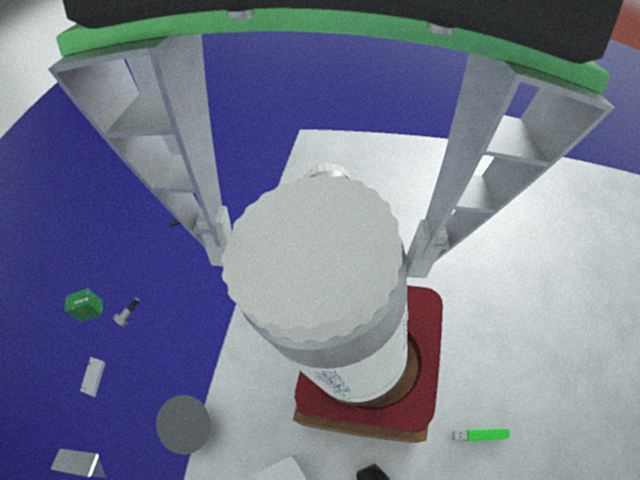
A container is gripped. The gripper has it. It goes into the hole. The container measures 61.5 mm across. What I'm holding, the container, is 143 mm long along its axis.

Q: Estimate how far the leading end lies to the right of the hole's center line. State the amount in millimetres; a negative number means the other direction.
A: -8.7
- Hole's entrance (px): (373, 362)
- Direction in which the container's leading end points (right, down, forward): [0.24, 0.57, 0.79]
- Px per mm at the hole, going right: 1.4
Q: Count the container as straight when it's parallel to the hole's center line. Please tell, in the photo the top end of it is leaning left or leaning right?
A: left
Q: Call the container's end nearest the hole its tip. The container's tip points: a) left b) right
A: b
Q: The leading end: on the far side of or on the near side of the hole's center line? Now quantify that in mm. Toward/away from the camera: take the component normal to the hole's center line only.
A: 1.7 mm to the near side
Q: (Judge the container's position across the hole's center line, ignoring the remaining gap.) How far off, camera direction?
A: 1.7 mm too close to the camera.
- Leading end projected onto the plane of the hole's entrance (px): (361, 363)
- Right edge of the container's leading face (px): (403, 364)
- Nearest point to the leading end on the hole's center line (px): (374, 360)
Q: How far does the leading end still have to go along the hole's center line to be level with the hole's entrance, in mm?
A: Unclear from this far: probably 0 to 25 mm. A closer look would help.
